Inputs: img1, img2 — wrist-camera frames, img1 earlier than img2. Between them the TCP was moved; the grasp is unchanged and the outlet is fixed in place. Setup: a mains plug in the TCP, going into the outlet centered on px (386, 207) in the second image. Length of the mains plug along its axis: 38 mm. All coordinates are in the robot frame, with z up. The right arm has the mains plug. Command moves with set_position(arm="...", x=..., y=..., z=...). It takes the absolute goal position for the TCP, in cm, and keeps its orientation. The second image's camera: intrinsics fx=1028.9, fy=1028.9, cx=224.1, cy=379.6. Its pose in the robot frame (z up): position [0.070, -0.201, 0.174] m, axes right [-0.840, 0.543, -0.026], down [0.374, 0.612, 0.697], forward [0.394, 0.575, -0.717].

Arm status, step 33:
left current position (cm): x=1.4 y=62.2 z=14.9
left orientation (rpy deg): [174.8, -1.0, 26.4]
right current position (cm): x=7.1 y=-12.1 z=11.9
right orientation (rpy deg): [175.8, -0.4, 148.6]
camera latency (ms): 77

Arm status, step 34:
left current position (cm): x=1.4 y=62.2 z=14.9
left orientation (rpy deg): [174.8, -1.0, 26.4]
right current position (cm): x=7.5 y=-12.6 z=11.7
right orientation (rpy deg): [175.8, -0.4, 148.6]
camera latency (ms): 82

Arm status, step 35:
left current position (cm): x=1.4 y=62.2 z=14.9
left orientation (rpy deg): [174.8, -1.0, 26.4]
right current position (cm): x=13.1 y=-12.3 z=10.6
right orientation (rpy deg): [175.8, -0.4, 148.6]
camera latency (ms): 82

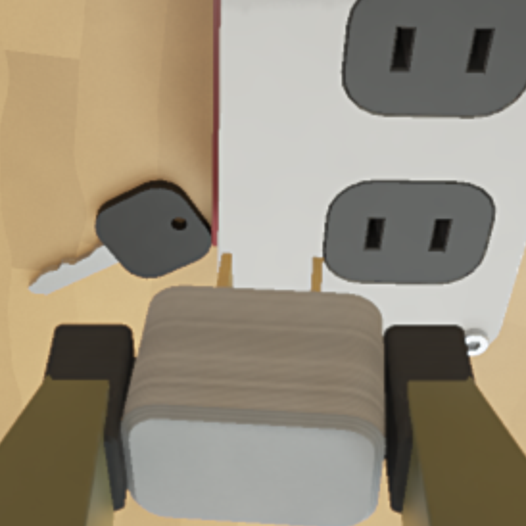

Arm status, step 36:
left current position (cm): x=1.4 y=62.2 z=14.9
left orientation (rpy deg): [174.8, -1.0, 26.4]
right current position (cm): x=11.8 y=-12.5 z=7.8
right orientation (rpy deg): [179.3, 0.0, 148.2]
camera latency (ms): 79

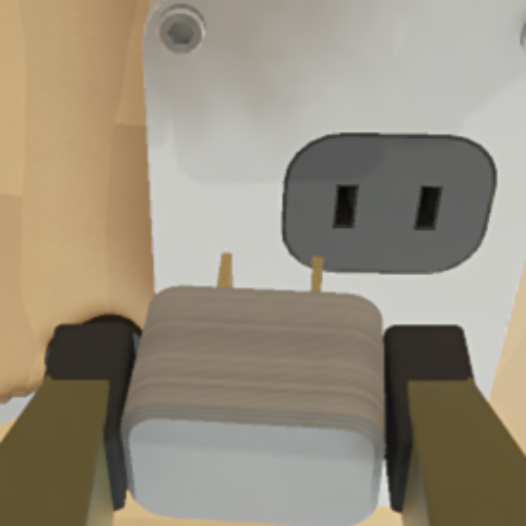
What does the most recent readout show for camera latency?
79 ms
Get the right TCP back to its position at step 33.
set_position(arm="right", x=7.1, y=-12.1, z=11.9)
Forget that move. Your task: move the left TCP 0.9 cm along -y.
set_position(arm="left", x=1.4, y=61.3, z=14.9)
